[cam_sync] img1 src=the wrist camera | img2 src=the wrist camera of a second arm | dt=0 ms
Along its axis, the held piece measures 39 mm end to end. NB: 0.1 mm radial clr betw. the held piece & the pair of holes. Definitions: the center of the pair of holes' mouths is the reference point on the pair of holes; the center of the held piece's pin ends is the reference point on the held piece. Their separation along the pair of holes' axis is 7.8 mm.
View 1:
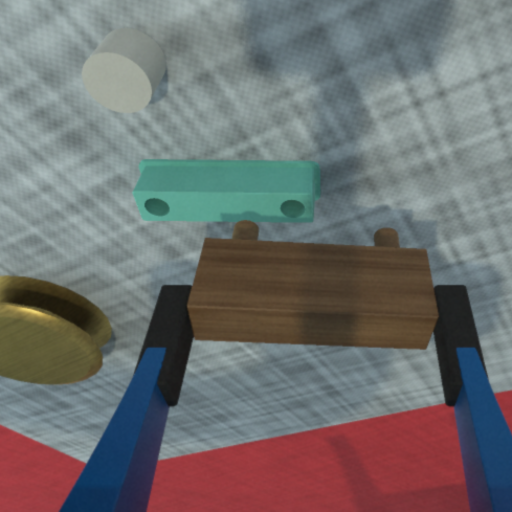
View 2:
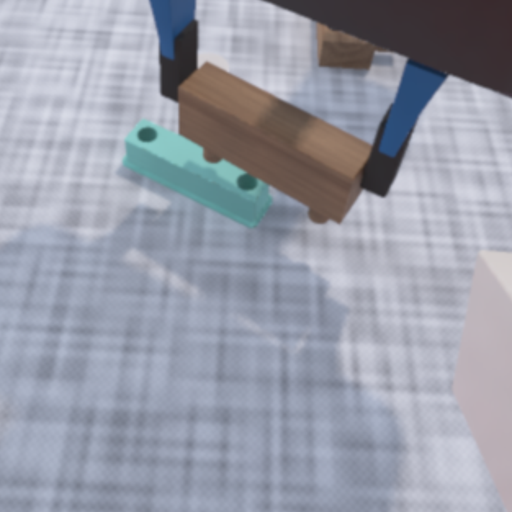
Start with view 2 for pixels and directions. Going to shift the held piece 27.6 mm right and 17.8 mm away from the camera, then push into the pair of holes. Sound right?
Not yet. That move goes the wrong way. Roll the held piece 4.3° counterclockwise, as seen from its back end. Move the held piece 27.6 mm left and 17.8 mm away from the camera. Then guide it straight in.
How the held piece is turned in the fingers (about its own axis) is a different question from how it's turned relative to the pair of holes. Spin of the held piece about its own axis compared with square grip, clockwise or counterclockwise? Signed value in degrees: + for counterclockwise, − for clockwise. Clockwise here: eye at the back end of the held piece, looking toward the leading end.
-4.3
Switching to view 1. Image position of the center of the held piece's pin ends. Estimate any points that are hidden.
[316, 231]
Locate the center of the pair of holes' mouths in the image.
[224, 208]
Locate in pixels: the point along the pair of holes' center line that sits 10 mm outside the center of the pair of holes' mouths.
[219, 228]
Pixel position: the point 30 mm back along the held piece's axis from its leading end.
[314, 302]
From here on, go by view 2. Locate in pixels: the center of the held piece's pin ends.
[264, 184]
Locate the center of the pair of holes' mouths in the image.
[195, 157]
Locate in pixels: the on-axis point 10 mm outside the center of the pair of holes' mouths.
[195, 141]
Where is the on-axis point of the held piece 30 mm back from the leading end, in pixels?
[272, 133]
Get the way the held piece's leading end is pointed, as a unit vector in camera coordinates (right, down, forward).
[-0.06, 0.68, 0.73]
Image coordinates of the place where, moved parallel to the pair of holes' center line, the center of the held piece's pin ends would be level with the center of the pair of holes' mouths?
[263, 196]
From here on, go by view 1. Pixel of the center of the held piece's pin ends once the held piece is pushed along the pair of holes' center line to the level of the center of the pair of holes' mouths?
[317, 215]
